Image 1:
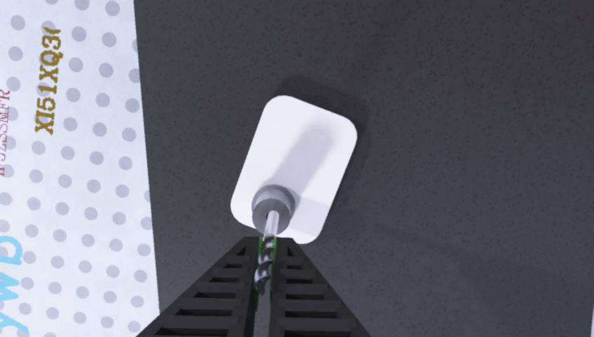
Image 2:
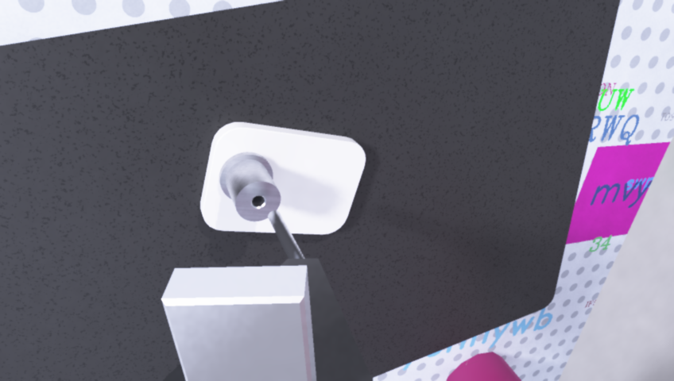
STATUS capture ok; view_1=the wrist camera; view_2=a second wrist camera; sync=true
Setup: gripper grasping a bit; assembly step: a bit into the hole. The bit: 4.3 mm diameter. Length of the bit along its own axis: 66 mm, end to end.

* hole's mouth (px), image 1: (271, 217)
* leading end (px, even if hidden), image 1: (273, 215)
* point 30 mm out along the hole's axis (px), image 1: (266, 241)
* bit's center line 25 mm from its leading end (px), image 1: (270, 235)
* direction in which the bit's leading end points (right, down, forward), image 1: [-0.01, -0.16, 0.99]
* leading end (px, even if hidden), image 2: (273, 215)
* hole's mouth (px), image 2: (258, 201)
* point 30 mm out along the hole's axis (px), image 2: (283, 251)
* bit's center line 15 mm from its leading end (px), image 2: (286, 239)
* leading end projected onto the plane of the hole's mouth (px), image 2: (267, 203)
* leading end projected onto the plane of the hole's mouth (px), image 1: (274, 210)
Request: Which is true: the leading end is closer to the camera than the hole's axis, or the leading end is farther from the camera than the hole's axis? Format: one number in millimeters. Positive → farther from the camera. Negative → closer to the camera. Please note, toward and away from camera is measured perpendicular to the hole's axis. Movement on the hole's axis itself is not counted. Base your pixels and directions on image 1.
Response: -3
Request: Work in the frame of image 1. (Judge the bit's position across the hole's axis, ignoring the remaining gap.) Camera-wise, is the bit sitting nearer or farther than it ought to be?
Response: nearer
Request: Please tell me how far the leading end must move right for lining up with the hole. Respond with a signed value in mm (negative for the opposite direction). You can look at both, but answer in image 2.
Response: -3
